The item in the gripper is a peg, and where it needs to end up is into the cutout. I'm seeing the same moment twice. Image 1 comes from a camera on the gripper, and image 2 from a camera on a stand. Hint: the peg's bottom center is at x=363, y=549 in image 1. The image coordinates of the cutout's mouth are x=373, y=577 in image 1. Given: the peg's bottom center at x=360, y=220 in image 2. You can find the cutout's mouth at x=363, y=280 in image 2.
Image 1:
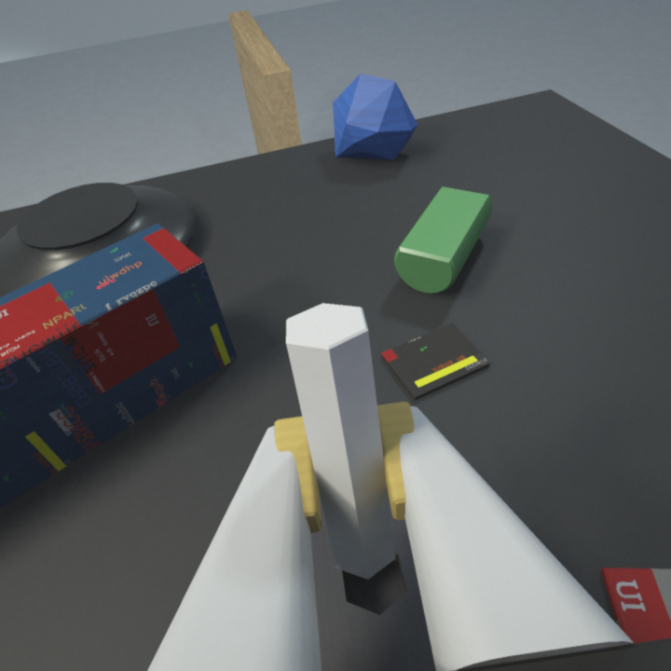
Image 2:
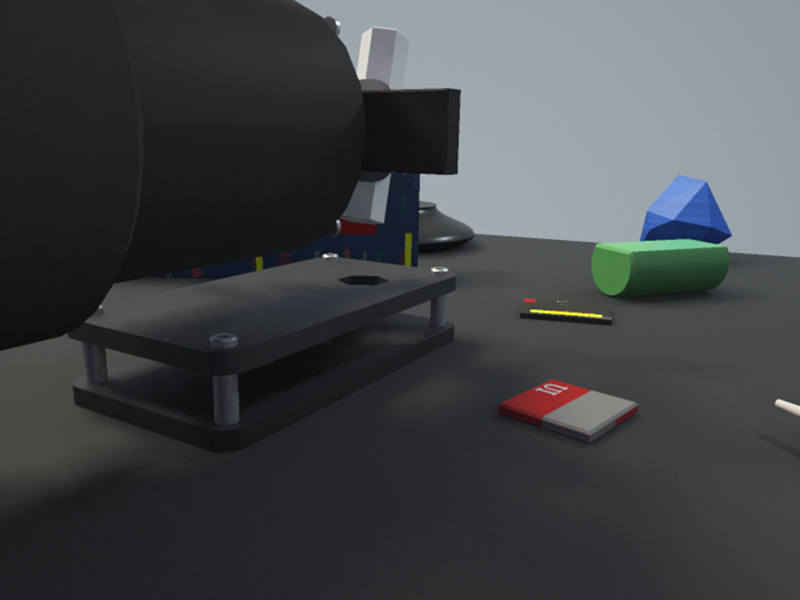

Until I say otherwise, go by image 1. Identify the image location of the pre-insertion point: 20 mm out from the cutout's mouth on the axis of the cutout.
x=369, y=543
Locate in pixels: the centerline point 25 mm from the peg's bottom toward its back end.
x=349, y=462
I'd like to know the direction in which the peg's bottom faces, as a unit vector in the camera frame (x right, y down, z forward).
[0.14, 0.85, 0.52]
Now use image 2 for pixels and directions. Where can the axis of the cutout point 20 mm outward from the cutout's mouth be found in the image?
x=363, y=212
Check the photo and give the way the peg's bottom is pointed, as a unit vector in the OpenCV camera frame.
[-0.14, 0.99, 0.01]
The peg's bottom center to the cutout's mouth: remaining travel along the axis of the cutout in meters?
0.0176 m
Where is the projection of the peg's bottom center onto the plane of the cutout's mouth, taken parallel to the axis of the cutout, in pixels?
x=359, y=279
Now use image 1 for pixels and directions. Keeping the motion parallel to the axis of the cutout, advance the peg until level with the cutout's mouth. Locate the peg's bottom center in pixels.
x=367, y=578
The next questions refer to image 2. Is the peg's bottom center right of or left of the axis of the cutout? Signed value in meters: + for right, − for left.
-0.0011
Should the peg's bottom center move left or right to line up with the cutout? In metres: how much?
0.0011 m right
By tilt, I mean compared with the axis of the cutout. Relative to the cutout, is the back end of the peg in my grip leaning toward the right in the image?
Yes
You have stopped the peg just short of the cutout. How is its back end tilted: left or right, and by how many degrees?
Right, 7.6°
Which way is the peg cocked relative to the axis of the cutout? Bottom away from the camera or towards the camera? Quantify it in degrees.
12.5° towards
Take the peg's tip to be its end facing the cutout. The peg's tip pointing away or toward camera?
toward
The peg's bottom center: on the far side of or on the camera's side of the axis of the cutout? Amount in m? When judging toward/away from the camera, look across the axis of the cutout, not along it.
0.0007 m to the far side
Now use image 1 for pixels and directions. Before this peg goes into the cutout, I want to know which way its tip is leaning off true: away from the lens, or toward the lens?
Toward the lens
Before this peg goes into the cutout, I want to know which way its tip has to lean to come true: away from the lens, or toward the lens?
Away from the lens
